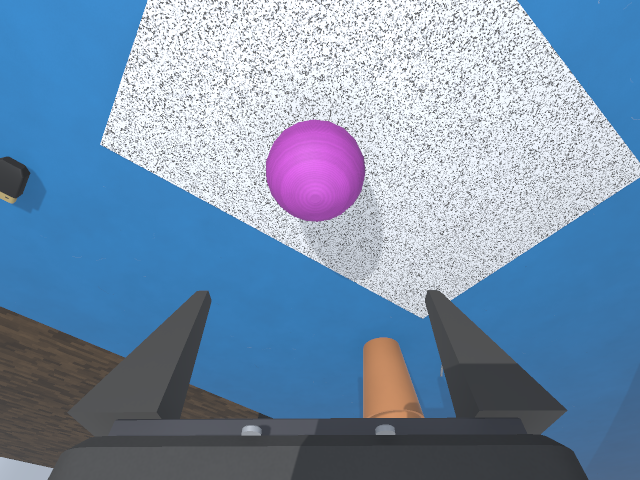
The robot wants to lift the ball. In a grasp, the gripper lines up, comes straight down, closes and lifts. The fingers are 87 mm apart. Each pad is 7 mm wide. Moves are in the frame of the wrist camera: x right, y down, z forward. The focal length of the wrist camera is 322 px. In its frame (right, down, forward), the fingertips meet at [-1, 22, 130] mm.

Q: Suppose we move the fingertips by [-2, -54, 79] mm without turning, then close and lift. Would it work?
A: No.

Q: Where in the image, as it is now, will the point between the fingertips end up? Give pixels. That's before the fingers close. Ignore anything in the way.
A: [315, 190]

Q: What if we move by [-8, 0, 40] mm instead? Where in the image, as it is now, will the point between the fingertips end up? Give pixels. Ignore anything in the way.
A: [304, 281]

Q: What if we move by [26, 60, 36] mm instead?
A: [368, 400]

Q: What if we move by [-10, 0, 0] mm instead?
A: [292, 294]

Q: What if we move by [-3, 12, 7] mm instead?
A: [311, 319]
